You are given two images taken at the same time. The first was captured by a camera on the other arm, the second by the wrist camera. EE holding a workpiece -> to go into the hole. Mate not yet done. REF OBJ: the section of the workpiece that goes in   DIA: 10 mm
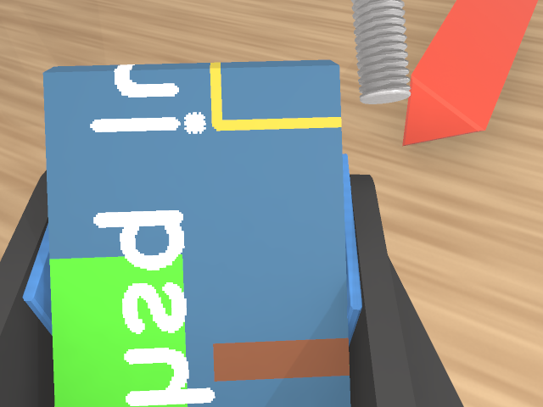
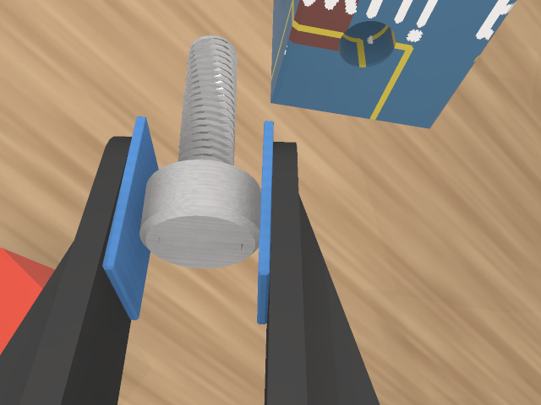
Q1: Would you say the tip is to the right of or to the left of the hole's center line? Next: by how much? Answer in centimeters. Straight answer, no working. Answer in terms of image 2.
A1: 3.08 cm left

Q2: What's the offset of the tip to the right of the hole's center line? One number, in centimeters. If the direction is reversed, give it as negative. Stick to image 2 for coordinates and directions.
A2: -3.08

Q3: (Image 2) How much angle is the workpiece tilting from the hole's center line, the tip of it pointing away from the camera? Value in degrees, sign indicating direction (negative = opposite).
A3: -1

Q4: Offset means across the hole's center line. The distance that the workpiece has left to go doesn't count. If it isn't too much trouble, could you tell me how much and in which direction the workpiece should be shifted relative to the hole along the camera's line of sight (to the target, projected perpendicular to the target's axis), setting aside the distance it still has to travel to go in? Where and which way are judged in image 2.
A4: 1.4 mm toward the camera

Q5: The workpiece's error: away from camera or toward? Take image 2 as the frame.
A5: Away from the camera.

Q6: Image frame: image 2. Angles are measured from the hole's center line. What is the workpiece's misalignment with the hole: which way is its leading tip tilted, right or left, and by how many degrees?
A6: Left, 2 degrees

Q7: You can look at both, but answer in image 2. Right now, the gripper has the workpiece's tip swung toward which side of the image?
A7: Left
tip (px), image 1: [385, 99]
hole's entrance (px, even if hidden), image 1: [229, 95]
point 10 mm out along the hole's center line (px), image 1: [227, 38]
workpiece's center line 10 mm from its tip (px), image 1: [381, 47]
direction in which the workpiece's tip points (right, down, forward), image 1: [0.08, 1.00, -0.01]
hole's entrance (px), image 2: [366, 45]
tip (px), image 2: [212, 53]
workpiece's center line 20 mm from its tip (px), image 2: [208, 128]
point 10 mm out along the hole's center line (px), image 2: [371, 79]
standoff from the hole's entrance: 0.04 cm
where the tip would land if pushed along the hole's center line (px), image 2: [213, 52]
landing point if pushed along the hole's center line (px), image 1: [385, 100]
